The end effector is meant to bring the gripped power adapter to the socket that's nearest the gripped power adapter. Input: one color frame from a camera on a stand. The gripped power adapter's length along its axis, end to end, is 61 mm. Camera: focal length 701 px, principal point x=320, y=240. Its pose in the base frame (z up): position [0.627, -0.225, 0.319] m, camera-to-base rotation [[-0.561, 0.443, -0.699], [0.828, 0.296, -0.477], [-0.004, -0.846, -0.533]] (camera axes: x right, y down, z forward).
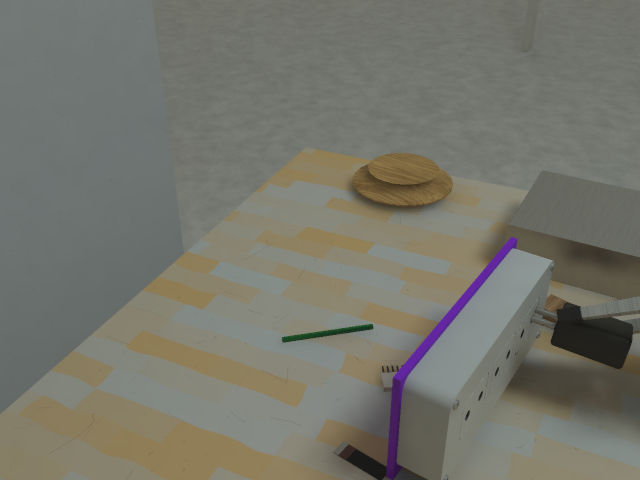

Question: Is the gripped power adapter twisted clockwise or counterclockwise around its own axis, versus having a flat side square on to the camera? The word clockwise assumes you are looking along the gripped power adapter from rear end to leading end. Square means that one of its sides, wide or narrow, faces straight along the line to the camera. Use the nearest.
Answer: counterclockwise

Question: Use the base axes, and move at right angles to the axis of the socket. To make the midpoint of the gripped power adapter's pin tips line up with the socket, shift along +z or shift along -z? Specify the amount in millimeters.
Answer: -z, 10 mm

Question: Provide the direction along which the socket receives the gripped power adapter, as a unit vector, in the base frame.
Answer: [0.00, -1.00, 0.00]
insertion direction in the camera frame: [-0.83, -0.30, 0.48]
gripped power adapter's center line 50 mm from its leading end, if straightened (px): x=609, y=341
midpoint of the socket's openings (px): x=527, y=326

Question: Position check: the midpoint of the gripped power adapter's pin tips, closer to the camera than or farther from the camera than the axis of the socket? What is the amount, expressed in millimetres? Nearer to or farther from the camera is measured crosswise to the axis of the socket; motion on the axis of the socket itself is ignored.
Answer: Hard to tell from this view: somewhere between 15 mm closer and 0 mm. I'd look again from closer, or from another side.
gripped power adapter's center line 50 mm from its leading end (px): x=610, y=340
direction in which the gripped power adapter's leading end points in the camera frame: [-0.88, -0.31, 0.35]
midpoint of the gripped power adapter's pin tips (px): x=533, y=313

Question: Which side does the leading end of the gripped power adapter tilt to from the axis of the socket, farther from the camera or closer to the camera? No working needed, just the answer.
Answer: closer

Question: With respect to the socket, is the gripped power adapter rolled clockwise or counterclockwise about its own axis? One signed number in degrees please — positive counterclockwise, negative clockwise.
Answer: -17.6

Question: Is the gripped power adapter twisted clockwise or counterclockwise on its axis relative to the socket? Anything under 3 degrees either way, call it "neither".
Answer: clockwise
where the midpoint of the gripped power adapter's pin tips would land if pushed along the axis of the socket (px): x=530, y=312

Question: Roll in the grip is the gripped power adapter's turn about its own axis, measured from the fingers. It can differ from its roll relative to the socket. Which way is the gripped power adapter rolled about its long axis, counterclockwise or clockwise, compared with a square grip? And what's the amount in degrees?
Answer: counterclockwise, 30.1 degrees
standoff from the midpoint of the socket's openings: 2 mm

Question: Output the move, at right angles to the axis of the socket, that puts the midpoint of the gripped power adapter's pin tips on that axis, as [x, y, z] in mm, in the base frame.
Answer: [2.0, 0.0, -10.1]
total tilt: 8.1 degrees
